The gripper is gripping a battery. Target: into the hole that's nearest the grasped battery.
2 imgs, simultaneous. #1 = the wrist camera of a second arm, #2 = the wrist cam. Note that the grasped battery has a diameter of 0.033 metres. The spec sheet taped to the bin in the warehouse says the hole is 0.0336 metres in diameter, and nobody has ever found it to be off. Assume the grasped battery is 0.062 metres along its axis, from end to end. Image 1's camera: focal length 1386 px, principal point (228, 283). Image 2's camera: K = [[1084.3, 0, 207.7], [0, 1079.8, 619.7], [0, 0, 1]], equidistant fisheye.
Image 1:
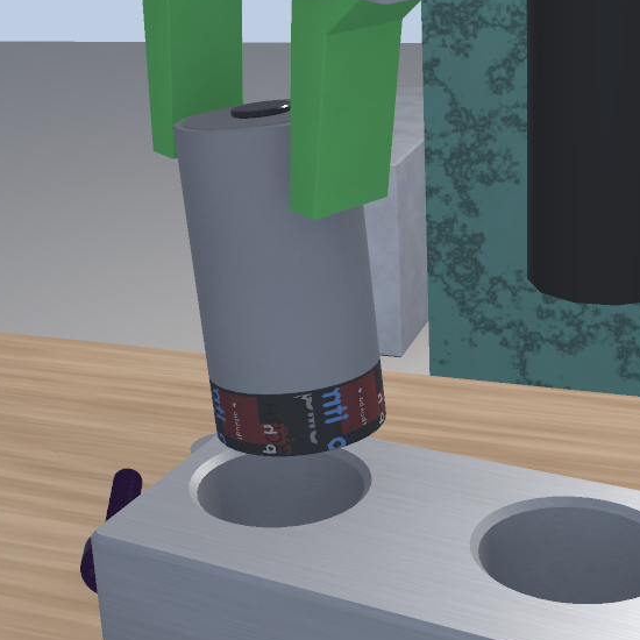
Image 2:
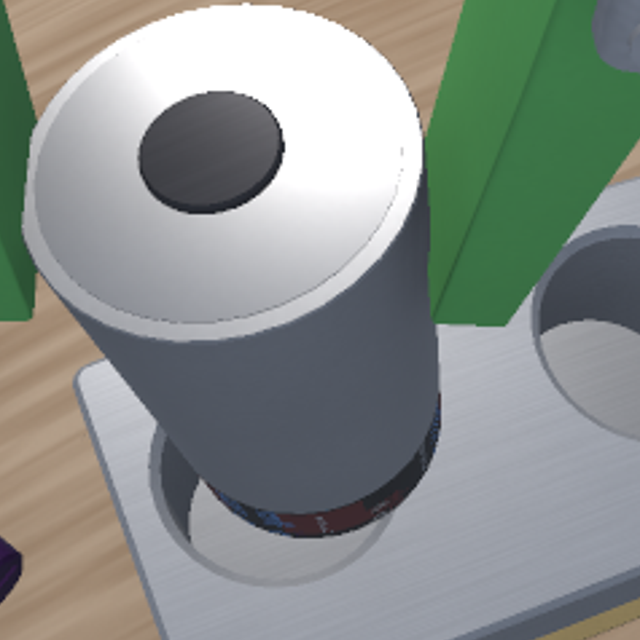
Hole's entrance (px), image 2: (275, 461)
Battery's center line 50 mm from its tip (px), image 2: (239, 223)
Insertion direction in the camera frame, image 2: [0.12, 0.16, 0.98]
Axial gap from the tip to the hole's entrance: 13.9 mm
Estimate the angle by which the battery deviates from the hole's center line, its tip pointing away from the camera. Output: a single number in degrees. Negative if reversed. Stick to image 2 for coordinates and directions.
-0.9
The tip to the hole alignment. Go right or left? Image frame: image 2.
Left
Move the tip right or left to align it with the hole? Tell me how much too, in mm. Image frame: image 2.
Left, 5.8 mm
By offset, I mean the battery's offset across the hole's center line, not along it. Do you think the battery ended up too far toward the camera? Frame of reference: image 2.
No
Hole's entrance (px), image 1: (279, 480)
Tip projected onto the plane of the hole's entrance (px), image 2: (315, 449)
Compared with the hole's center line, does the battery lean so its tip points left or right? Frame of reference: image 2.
Right
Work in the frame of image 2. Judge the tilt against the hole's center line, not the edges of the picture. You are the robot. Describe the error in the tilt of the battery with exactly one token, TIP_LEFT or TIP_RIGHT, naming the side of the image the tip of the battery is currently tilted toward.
TIP_RIGHT
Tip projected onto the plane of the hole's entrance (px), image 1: (305, 487)
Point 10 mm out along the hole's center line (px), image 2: (271, 439)
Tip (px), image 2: (313, 416)
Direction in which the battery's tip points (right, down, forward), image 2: [0.22, 0.16, 0.96]
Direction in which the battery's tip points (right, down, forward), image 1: [0.13, 0.96, 0.26]
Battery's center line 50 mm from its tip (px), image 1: (269, 171)
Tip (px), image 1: (301, 423)
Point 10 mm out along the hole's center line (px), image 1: (277, 435)
